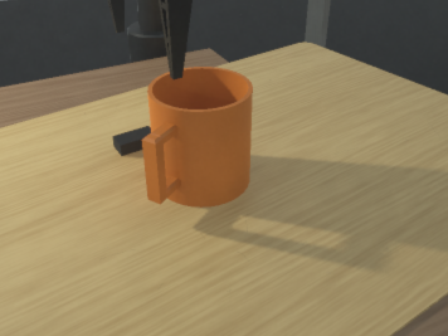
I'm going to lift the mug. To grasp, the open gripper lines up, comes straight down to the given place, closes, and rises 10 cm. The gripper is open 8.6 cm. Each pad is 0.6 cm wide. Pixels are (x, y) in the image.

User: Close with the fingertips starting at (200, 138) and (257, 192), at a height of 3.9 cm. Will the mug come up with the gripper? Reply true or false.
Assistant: true
